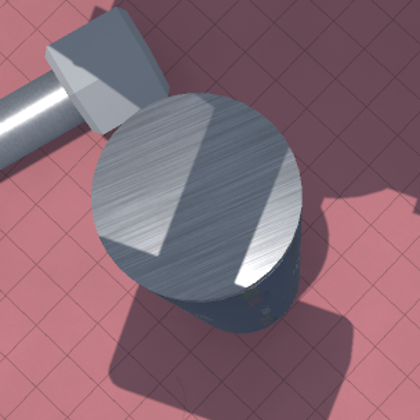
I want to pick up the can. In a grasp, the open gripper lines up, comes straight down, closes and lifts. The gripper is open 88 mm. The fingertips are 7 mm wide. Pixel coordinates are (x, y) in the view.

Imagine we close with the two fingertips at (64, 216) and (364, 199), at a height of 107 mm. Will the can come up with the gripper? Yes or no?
Yes
